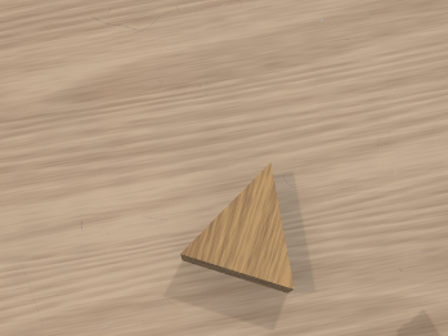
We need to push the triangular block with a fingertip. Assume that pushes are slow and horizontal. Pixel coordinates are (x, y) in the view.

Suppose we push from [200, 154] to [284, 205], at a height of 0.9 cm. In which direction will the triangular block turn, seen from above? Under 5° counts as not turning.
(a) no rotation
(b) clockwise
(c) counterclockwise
b
